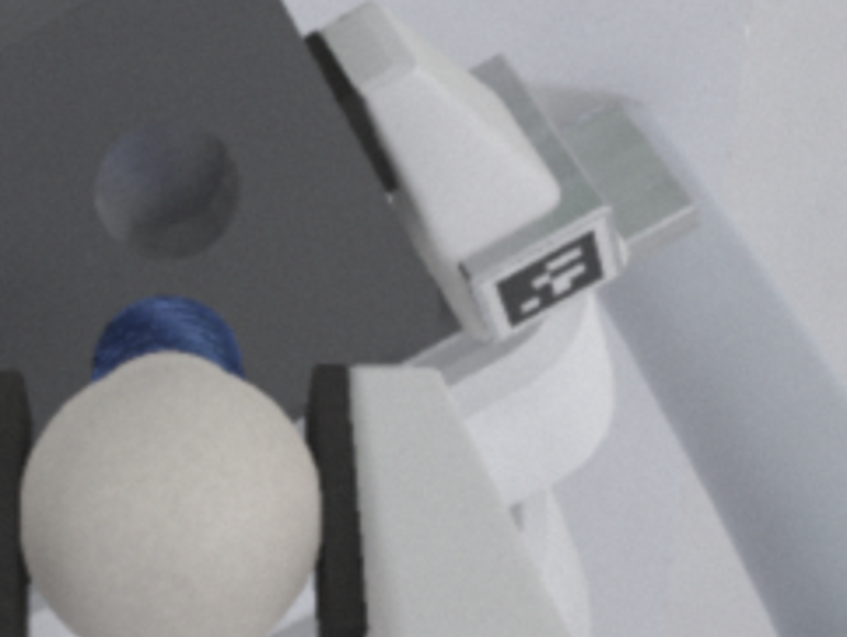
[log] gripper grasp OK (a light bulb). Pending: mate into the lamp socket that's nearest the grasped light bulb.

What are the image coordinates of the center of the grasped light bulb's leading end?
(167, 361)
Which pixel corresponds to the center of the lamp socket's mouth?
(168, 191)
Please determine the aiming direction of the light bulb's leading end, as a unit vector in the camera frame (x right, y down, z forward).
[-0.03, -0.36, 0.93]
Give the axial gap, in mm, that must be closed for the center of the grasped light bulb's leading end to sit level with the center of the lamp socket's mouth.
Unclear when looking along the axis: about 14 to 30 mm. A side view would settle it.
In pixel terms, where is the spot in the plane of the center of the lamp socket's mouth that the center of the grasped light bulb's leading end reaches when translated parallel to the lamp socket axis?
(148, 275)
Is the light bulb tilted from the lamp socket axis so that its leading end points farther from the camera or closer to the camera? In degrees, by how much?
Closer, 3°
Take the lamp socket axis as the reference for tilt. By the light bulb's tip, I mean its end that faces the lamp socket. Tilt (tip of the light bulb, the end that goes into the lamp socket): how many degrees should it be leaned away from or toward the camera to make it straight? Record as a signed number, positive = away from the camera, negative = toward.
3°
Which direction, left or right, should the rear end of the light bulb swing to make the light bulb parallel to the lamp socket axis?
Right
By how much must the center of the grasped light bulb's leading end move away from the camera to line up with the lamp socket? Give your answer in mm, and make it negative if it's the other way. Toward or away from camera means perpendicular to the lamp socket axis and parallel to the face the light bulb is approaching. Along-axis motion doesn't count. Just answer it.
-7
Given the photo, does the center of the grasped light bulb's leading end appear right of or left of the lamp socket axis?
Left
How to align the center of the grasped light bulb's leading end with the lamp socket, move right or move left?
Right
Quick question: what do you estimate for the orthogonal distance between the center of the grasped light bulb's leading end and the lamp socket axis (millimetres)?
8 mm
